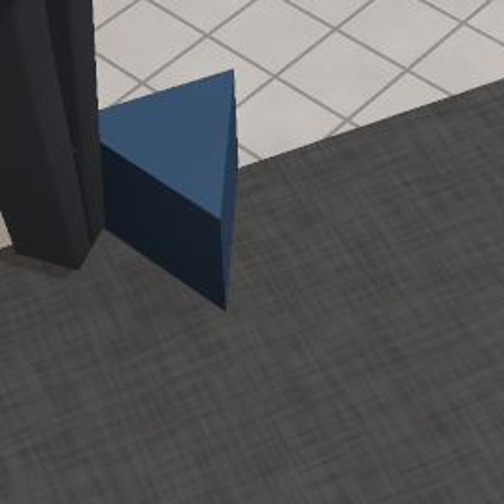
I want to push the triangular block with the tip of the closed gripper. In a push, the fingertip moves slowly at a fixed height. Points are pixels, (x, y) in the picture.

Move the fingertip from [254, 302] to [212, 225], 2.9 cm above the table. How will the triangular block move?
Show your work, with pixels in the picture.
In the picture, it goes mostly up.
The center of mass is at [177, 181]. Projected to the push's height, it's at [175, 158].
The push's line passes through the center of mass.
Pushing up, through the center of mass, slides it with almost no turn.
Answer: It slides along with almost no turn.
